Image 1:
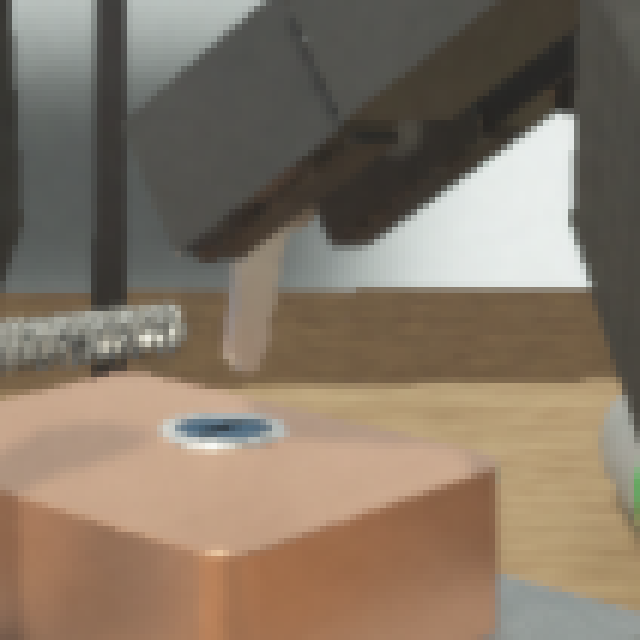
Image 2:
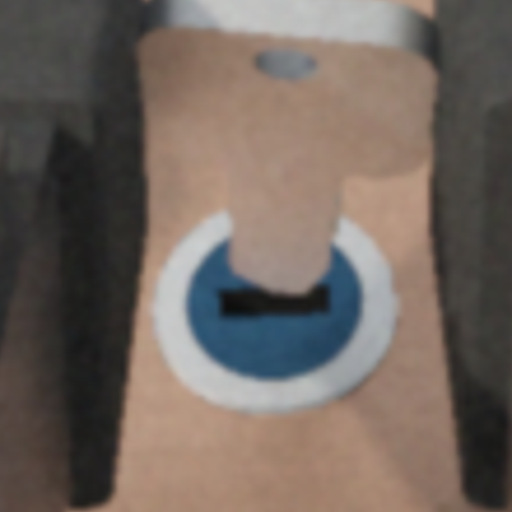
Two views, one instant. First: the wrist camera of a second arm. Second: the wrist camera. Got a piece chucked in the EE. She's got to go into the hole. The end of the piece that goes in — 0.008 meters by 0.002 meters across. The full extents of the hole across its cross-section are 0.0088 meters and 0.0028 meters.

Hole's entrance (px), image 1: (223, 427)
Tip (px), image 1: (246, 370)
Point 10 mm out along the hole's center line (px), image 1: (224, 361)
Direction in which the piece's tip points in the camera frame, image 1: [-0.12, 0.99, 0.08]
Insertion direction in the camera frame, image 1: [-0.01, 1.00, 0.06]
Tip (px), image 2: (288, 279)
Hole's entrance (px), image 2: (274, 301)
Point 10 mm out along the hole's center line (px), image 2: (266, 237)
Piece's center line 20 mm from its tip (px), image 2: (288, 159)
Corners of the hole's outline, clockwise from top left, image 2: (217, 288), (330, 283), (331, 314), (217, 319)
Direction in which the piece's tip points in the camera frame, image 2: [0.00, 0.50, 0.86]
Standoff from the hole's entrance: 8.8 mm
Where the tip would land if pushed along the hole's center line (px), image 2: (294, 335)
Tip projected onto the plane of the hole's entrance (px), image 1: (245, 429)
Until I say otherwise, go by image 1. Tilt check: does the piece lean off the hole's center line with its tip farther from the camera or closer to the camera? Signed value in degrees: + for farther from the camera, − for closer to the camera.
2
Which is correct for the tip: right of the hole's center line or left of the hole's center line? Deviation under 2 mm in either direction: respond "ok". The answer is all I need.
Right
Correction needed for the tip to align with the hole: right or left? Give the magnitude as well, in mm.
3.2 mm left
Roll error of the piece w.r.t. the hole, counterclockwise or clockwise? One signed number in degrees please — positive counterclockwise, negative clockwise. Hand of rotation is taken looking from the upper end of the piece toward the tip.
-8
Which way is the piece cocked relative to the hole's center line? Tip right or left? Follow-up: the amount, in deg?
6 degrees left
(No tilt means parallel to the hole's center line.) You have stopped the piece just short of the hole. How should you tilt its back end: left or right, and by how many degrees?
Left, 6°
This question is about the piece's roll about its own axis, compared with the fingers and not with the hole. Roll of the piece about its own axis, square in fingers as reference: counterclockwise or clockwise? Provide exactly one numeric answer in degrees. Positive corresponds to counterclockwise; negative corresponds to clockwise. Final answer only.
-6
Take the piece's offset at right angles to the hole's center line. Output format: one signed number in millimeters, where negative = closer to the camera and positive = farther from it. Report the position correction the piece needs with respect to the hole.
1.0
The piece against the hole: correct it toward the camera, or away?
away
